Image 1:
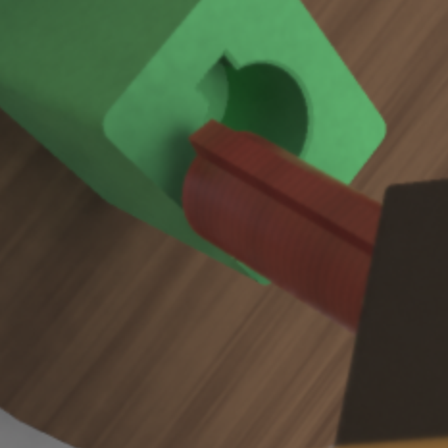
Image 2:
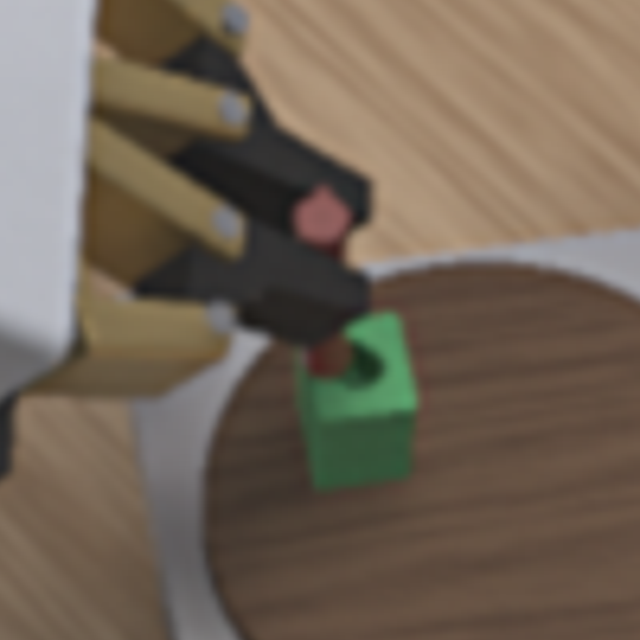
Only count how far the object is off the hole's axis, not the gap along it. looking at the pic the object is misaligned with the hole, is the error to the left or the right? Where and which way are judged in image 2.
to the left
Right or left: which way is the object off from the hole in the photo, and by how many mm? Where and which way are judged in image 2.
Left, 4.7 mm
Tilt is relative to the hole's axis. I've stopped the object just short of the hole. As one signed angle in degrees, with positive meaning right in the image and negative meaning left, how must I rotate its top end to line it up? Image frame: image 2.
2°
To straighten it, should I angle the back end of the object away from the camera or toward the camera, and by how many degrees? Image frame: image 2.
Away from the camera, 5 degrees
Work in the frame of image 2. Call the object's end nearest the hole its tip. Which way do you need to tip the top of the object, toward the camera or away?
away
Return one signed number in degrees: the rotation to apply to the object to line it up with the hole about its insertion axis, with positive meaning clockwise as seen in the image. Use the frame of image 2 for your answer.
-12
